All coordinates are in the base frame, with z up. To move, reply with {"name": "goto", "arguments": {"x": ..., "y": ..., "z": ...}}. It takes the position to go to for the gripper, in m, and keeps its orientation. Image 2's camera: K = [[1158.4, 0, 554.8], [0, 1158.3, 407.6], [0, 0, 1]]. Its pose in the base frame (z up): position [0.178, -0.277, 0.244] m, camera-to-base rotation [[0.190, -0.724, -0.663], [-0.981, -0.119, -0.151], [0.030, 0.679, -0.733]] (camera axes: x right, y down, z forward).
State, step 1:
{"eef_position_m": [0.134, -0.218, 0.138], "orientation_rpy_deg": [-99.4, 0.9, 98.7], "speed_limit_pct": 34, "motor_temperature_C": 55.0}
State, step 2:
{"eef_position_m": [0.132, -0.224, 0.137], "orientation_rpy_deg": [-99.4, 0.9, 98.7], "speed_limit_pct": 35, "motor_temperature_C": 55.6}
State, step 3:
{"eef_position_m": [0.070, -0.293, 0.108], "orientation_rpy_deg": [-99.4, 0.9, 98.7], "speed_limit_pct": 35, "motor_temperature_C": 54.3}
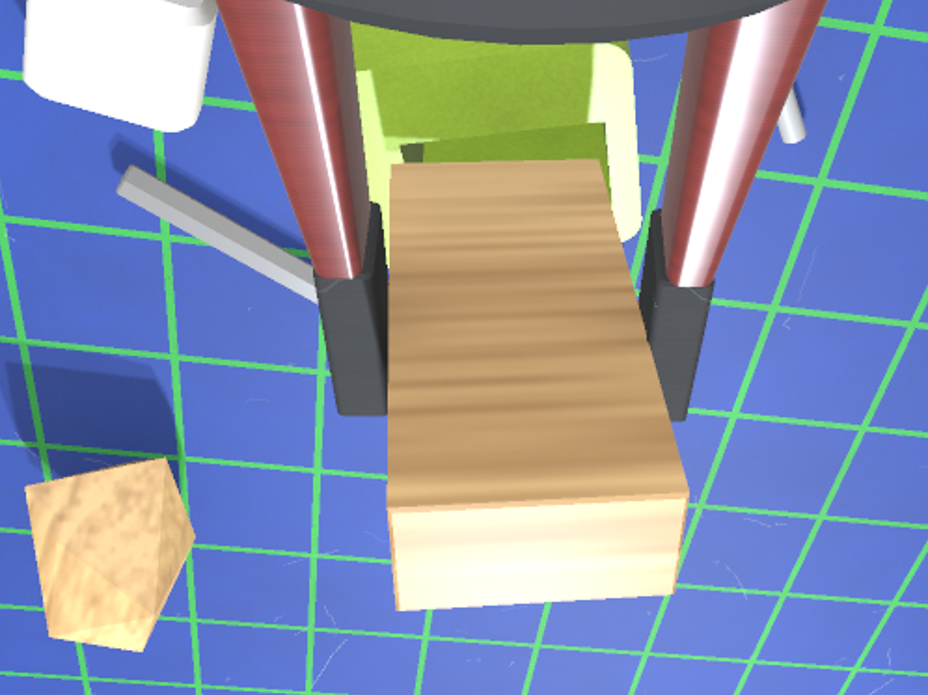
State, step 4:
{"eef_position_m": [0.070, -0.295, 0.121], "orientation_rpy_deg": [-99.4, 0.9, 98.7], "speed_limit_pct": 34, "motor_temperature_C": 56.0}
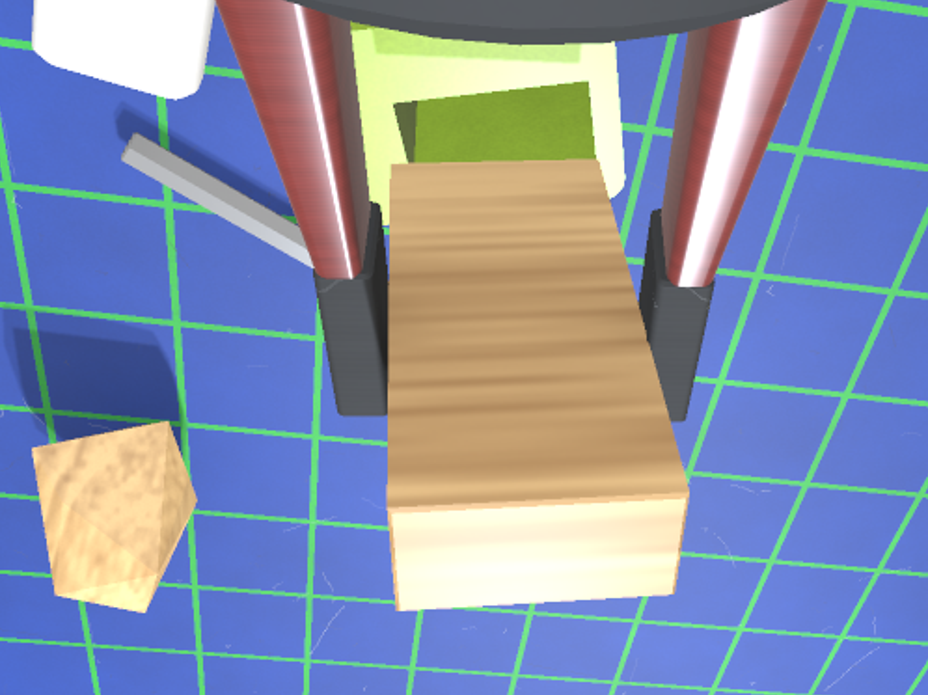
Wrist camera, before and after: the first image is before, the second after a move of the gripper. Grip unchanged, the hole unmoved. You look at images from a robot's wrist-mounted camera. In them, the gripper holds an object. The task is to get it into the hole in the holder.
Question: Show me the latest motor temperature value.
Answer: 56.0 C

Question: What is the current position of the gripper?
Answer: [0.070, -0.295, 0.121]

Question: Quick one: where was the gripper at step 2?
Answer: [0.132, -0.224, 0.137]
